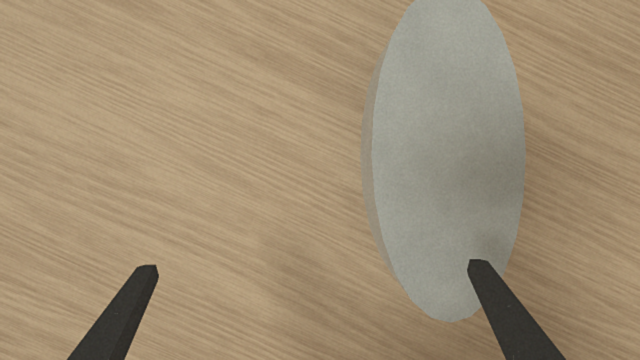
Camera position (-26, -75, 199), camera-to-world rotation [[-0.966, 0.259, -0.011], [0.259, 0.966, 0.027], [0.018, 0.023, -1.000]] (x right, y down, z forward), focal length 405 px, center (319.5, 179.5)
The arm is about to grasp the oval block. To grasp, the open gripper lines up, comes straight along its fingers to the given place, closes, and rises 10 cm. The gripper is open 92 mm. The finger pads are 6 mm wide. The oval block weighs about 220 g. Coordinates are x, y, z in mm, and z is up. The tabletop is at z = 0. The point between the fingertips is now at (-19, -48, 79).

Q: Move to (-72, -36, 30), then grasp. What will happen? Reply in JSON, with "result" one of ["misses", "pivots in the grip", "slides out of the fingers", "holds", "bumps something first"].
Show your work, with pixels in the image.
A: Open fingertips: (333, 235) and (550, 232)
Their height above the table: 30 mm
Way in: clear.
The fingers overlap it by 12 mm from their tips.
Width at the pads: 53 mm
Once gripped, the pads press on it about 10° from head-on.
Weight: about 220 g
Center of mass: (434, 156)
The pads can hold that.
Answer: {"result": "holds"}
